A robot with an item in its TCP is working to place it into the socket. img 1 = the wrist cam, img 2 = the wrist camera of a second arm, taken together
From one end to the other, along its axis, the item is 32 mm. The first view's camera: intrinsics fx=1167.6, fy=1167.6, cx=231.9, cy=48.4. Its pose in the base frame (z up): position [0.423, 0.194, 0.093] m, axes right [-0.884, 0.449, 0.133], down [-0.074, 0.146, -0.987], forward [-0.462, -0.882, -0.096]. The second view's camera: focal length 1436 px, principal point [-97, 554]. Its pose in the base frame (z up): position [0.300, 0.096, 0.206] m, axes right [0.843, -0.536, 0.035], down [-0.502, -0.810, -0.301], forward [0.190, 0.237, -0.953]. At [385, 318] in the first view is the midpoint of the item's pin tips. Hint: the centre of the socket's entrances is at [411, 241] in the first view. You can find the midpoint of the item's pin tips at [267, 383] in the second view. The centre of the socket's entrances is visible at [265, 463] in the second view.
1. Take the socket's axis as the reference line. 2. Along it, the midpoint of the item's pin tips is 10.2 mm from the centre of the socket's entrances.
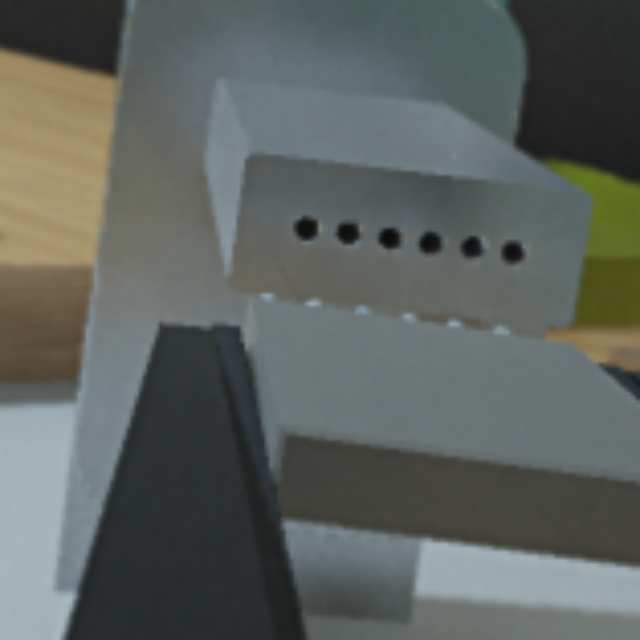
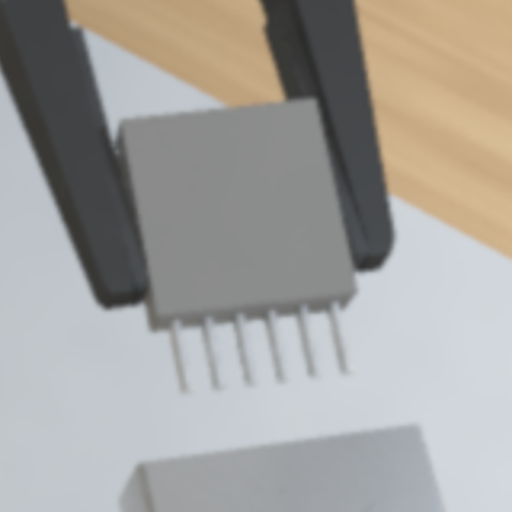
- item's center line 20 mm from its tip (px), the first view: [446, 414]
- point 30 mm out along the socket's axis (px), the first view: [525, 383]
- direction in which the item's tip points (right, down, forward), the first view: [-0.04, -0.04, 1.00]
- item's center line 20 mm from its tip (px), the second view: [232, 214]
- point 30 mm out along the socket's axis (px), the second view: [200, 208]
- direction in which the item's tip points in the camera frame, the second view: [0.13, 0.96, -0.24]
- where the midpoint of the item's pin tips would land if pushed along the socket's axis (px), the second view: [289, 471]
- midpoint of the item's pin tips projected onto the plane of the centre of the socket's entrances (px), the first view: [361, 277]
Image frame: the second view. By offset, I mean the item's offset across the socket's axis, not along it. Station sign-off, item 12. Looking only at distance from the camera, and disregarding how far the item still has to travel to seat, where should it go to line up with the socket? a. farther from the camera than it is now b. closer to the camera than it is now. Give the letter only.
b
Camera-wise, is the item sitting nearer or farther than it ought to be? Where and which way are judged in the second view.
farther
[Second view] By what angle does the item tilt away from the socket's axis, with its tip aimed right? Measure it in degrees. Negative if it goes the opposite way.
-3
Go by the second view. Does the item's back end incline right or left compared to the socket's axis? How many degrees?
3° right
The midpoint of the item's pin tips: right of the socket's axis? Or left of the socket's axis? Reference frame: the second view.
right
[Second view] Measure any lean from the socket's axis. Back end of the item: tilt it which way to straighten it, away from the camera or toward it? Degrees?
Away from the camera, 3°
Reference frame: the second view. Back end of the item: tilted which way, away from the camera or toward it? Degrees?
Toward the camera, 3°
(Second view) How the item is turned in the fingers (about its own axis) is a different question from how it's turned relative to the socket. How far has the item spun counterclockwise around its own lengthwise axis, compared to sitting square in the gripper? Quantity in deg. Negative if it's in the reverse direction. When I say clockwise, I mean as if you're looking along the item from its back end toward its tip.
-2
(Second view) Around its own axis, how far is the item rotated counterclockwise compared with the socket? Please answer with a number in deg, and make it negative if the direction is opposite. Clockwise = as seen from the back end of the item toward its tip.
-1
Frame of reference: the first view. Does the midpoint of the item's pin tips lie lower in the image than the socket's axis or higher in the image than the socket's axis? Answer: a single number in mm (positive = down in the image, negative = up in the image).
+3.0
